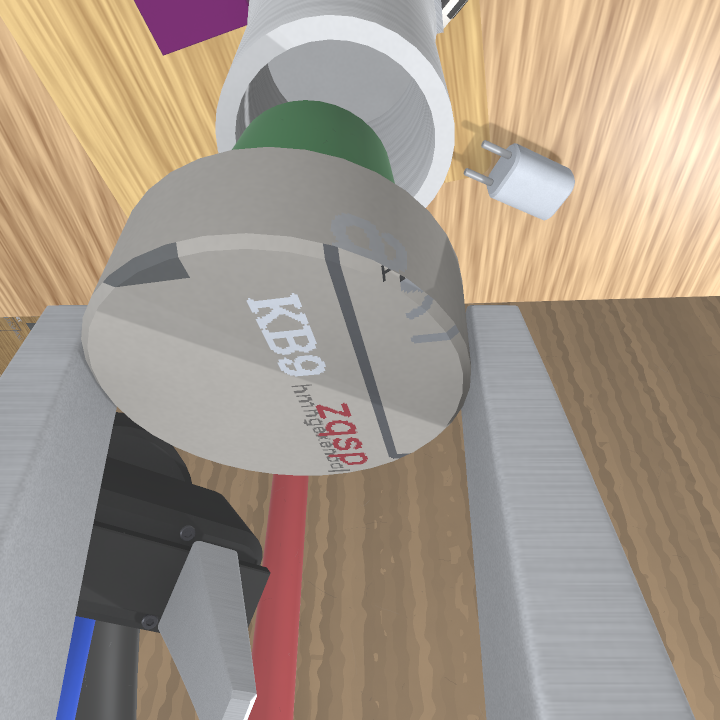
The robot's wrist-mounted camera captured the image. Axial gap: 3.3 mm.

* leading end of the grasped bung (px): (313, 176)
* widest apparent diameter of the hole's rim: 201 px
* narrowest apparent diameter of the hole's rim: 190 px
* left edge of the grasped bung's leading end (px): (235, 166)
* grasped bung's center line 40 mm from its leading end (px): (284, 355)
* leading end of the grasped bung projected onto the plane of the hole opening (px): (314, 167)
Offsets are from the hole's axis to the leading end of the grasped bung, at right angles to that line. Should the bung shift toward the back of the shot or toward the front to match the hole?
Toward the front
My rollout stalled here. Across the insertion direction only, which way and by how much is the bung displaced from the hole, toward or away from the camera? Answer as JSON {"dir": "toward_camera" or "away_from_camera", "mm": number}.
{"dir": "away_from_camera", "mm": 4.0}
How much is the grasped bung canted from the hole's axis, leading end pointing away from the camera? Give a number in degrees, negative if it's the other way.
-4
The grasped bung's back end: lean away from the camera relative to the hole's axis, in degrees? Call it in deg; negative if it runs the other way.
4
